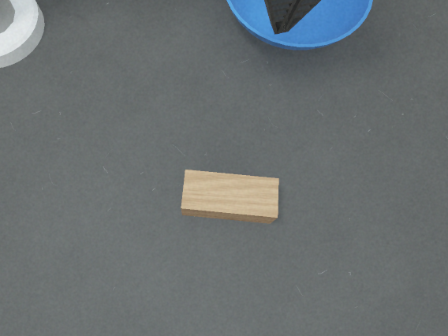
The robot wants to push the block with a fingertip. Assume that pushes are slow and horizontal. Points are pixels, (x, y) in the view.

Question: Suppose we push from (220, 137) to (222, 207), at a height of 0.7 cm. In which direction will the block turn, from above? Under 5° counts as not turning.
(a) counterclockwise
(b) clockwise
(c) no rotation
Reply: a
